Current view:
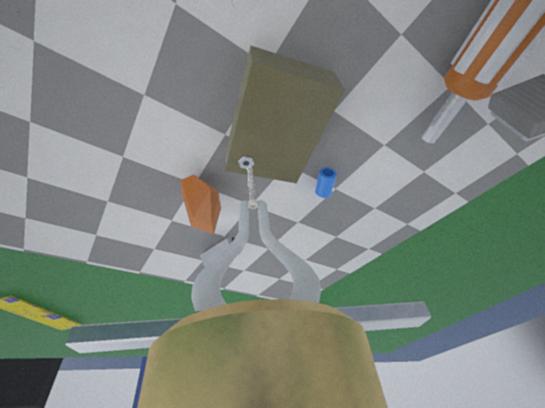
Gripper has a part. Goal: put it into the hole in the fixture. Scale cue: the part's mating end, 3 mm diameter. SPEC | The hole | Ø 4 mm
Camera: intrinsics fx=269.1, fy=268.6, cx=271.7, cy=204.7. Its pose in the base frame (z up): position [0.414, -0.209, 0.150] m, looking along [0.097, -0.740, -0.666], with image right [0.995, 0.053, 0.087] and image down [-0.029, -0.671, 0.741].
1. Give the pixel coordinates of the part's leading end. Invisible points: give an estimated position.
(249, 168)
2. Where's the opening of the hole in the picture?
(246, 163)
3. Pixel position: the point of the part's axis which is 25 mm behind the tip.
(253, 203)
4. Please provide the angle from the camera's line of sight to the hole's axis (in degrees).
39°
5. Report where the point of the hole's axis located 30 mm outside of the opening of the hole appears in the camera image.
(247, 200)
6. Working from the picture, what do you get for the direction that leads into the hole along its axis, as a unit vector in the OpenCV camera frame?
[-0.09, -0.74, 0.67]
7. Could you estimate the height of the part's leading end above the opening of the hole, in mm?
13.7 mm
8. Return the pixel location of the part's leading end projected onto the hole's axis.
(246, 178)
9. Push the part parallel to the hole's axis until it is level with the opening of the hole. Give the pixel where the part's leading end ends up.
(248, 153)
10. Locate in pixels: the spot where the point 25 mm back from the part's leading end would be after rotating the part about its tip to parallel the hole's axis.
(251, 202)
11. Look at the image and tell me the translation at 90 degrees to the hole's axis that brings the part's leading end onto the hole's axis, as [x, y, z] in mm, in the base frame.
[-1.7, -7.4, 0.0]
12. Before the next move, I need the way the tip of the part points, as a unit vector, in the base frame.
[-0.04, 0.03, -1.00]
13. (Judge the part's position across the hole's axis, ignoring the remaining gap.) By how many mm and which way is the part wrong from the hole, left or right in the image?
1.8 mm right
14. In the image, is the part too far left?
No
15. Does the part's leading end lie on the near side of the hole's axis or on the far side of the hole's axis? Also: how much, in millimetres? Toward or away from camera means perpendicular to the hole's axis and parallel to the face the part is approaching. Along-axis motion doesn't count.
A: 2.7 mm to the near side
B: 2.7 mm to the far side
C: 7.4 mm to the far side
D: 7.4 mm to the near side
D
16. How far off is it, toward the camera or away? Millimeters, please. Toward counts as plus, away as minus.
+7.4 mm
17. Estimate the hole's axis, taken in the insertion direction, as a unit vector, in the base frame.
[0.00, 0.00, -1.00]
